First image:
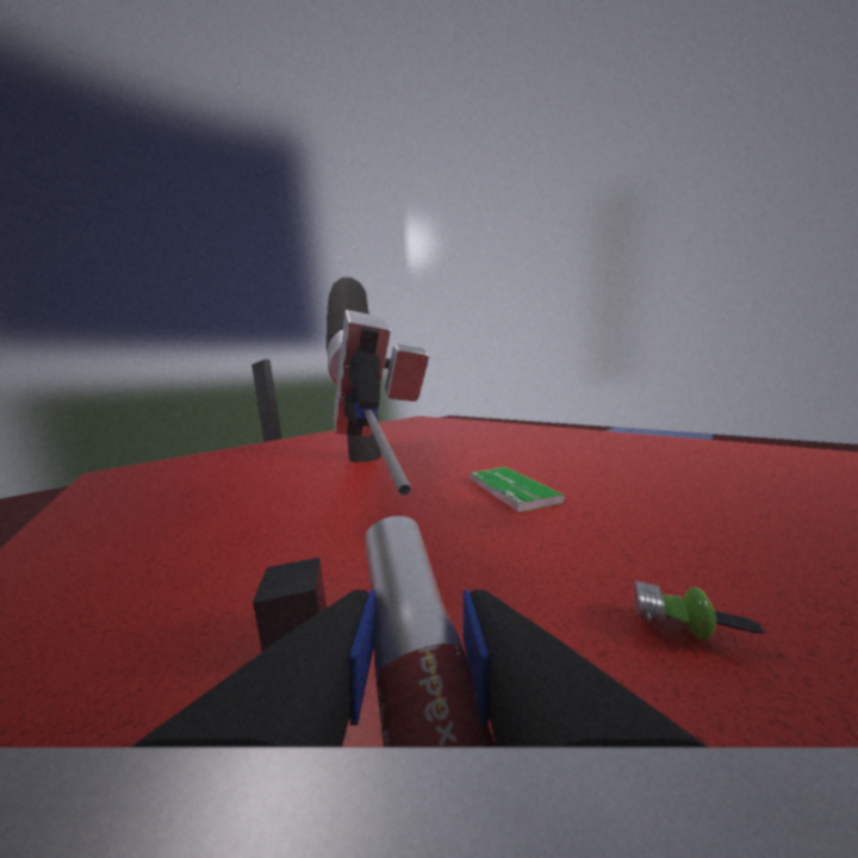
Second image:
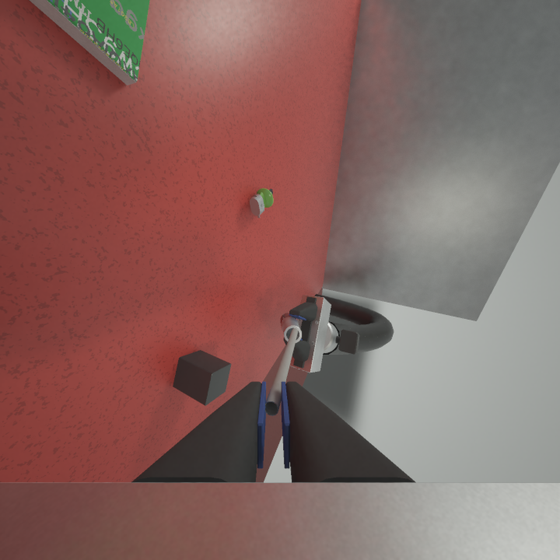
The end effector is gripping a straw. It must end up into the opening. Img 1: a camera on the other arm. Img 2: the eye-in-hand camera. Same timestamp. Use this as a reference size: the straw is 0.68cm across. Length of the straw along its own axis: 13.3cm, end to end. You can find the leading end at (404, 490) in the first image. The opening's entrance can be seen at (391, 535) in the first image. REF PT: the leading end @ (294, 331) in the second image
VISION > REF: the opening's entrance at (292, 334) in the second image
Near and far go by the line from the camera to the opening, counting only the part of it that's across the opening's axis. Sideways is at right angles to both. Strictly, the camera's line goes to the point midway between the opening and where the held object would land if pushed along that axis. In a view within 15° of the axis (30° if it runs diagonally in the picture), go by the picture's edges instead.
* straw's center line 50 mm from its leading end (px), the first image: (385, 448)
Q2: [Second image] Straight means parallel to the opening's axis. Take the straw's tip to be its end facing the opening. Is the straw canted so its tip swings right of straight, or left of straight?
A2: Right
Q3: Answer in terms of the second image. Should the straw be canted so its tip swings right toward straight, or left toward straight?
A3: Left
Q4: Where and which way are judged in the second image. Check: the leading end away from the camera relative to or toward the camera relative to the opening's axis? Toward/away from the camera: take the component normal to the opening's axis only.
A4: toward
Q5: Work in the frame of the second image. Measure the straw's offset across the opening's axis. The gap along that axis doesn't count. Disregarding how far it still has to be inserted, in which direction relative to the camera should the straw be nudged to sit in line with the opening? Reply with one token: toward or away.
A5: away
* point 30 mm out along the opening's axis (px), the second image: (295, 342)
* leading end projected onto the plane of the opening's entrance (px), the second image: (292, 325)
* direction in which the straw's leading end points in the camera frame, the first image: [0.29, 0.36, -0.89]
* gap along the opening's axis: 27.7 mm
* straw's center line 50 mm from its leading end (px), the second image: (290, 346)
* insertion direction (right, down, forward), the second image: [0.00, -0.01, 1.00]
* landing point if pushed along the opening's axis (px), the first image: (418, 534)
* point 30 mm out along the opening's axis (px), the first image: (381, 486)
